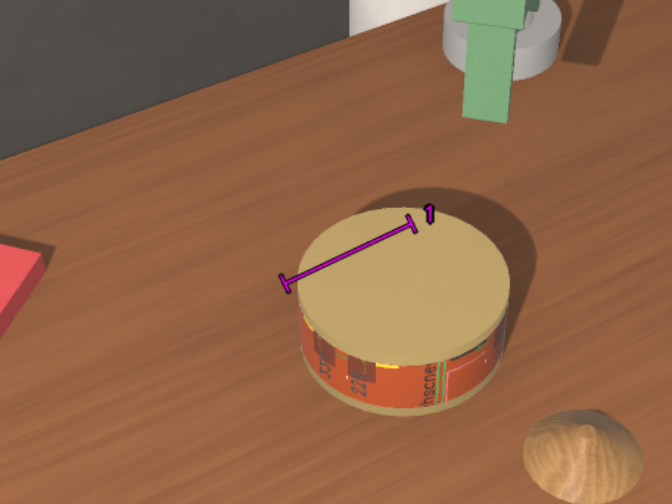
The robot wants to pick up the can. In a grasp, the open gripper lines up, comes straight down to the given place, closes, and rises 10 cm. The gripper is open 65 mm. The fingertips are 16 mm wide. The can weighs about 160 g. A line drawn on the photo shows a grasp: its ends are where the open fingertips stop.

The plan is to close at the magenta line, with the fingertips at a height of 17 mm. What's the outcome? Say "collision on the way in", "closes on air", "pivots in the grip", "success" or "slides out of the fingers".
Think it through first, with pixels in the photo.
Open fingertips: [284, 283] and [411, 223]
Way in: clear.
The fingers overlap it by 18 mm from their tips.
They meet a corner or a slope.
That's too steep for friction to hold.
Answer: slides out of the fingers
